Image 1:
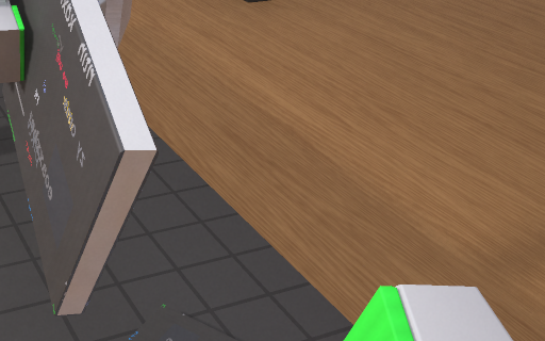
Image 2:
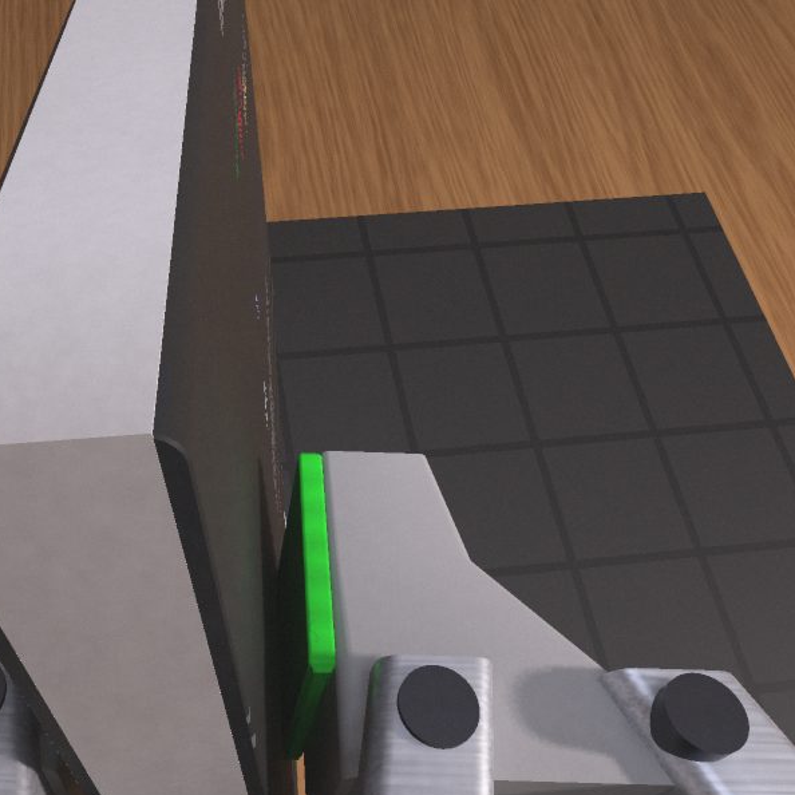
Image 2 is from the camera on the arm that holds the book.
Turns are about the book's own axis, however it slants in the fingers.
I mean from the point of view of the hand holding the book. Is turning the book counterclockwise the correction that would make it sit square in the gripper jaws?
no
